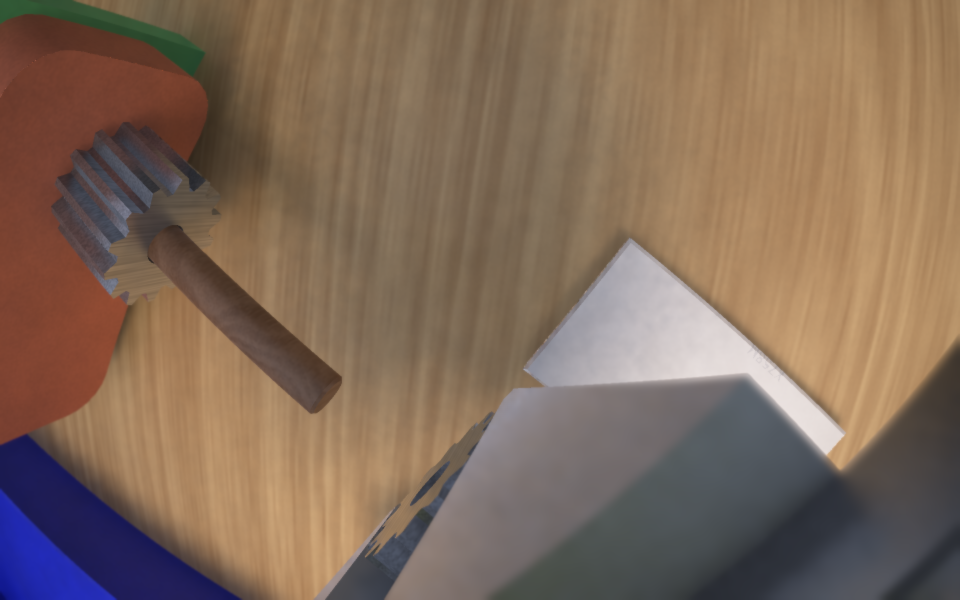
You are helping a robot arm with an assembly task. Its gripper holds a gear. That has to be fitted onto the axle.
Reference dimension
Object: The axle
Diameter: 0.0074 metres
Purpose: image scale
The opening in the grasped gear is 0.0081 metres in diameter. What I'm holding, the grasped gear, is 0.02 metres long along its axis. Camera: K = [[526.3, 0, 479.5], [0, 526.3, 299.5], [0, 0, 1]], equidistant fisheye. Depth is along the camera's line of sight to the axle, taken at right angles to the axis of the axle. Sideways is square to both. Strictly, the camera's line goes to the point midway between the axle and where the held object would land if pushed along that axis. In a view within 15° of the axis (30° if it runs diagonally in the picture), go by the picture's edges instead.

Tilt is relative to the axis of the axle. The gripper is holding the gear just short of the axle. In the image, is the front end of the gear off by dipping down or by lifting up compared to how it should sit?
up
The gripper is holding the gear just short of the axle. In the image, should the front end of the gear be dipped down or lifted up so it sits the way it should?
down
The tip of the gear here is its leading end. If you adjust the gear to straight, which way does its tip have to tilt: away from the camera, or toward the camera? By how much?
Away from the camera, 3 degrees
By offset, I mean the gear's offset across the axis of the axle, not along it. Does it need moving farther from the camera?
Yes.
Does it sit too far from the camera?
No.
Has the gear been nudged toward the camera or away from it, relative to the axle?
Toward it
